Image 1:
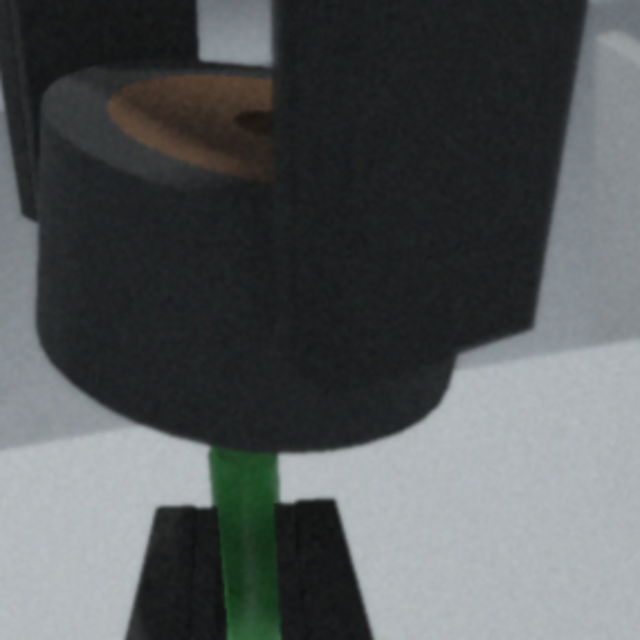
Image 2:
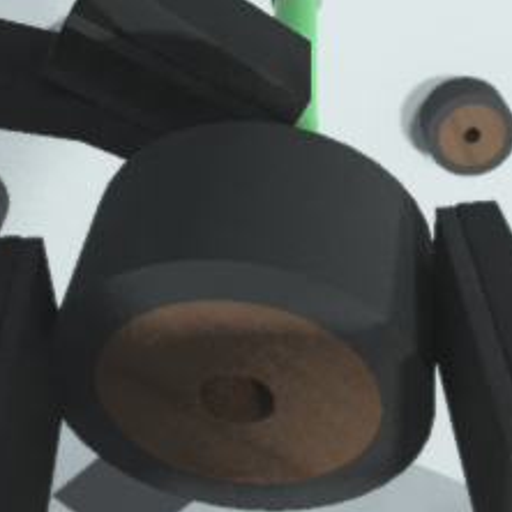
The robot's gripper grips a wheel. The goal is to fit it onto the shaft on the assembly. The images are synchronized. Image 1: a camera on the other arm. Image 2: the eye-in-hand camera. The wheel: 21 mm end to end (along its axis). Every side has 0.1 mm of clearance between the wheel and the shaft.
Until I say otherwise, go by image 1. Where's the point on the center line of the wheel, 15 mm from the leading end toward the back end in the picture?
(268, 192)

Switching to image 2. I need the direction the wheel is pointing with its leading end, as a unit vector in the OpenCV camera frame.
[0.11, -0.59, 0.80]

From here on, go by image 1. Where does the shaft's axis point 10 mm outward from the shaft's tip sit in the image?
(237, 367)

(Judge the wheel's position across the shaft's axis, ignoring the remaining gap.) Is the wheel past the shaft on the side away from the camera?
No

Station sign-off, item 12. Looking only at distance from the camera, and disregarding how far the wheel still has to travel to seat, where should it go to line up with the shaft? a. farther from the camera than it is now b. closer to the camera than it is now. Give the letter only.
a

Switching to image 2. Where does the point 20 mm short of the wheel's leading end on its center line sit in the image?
(238, 390)

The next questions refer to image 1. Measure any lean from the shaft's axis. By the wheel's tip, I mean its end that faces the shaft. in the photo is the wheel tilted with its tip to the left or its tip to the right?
left

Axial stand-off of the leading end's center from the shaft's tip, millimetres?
14.6 mm

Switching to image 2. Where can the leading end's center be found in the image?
(263, 250)

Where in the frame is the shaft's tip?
(288, 185)

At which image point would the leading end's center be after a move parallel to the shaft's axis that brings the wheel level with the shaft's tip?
(268, 184)

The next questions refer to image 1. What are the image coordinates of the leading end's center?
(246, 338)

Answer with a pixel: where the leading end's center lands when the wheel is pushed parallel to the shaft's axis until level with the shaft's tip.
(253, 460)

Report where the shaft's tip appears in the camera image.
(242, 447)

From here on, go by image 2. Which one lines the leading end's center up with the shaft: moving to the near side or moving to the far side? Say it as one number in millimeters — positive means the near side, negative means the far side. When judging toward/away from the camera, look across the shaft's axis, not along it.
-0.1

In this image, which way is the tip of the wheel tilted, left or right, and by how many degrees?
Right, 5 degrees

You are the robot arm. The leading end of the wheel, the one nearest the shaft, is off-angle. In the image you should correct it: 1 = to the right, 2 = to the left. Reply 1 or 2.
2
